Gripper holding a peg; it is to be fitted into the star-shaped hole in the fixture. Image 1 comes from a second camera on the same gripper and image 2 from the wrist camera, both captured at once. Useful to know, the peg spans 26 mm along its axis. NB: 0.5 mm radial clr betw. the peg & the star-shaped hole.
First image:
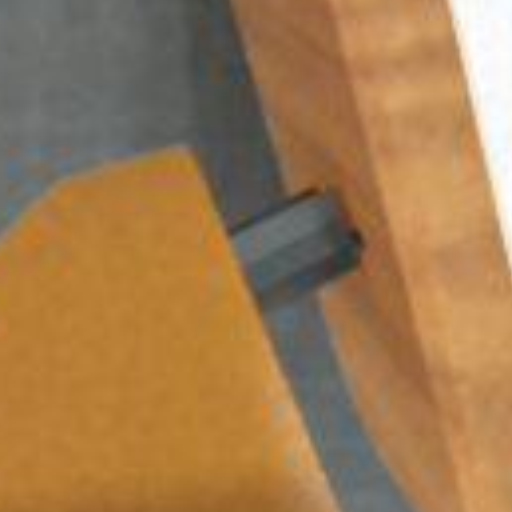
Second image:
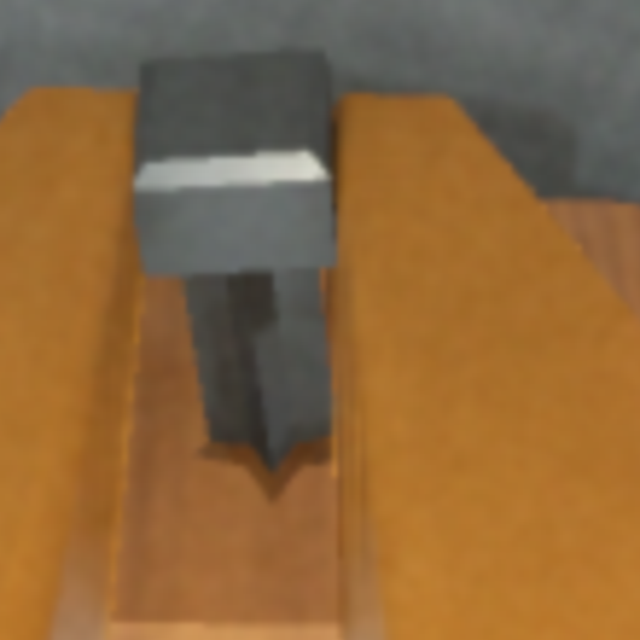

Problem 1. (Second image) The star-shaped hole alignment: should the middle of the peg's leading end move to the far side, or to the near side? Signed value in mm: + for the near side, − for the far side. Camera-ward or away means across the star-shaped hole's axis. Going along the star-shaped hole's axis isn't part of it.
0.7

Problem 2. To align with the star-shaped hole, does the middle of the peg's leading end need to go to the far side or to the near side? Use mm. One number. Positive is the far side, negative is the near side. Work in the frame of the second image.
-0.7

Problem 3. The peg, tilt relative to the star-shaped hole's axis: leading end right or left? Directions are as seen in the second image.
right

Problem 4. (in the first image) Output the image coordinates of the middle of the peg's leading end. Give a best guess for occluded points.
(337, 223)

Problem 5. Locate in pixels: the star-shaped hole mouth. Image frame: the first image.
(346, 223)

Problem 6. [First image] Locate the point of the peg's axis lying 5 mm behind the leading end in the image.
(284, 250)

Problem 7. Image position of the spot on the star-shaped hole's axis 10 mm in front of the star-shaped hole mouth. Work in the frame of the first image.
(236, 266)

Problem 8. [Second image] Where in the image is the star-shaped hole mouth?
(272, 436)

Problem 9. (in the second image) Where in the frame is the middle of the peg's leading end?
(273, 421)

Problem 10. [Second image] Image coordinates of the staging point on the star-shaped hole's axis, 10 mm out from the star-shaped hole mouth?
(276, 323)

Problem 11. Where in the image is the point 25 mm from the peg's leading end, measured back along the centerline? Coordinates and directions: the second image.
(230, 115)

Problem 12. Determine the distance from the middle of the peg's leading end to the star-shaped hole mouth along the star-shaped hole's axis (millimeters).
0.6 mm

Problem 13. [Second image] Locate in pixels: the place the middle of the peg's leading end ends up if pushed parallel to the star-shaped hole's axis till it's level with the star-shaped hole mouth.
(273, 428)

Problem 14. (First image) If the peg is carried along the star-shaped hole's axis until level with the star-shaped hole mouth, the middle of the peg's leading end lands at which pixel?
(343, 220)

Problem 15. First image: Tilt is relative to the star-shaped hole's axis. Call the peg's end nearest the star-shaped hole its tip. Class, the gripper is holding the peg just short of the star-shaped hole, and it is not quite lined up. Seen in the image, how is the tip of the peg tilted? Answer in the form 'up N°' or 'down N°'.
up 6°

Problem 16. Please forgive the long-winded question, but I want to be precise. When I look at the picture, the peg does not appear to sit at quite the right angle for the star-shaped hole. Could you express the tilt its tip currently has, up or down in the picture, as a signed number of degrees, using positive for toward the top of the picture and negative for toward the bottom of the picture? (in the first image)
+6°
